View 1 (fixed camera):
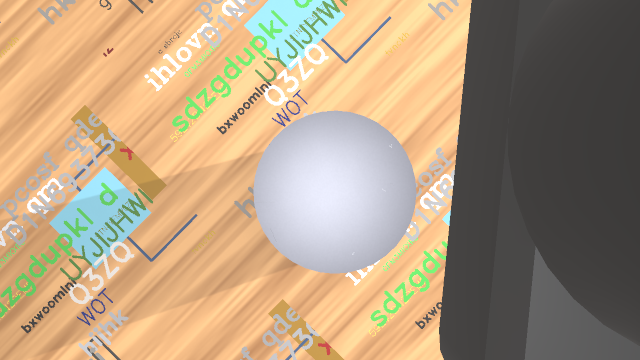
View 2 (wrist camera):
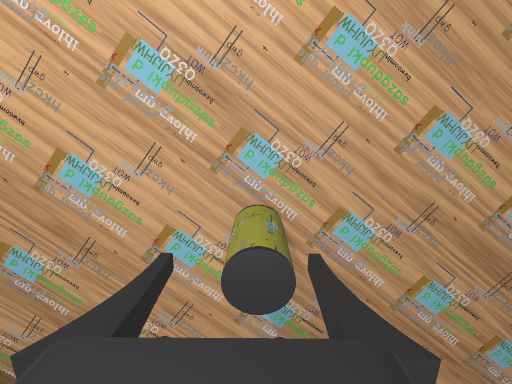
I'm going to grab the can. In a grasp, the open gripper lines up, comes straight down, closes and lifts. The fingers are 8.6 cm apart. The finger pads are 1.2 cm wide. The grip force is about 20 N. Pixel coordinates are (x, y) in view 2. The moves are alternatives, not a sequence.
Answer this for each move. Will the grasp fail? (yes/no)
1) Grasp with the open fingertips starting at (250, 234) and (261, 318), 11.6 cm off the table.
no
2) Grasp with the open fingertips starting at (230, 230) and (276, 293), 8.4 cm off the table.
no
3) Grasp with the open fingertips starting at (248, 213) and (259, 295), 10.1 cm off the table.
yes
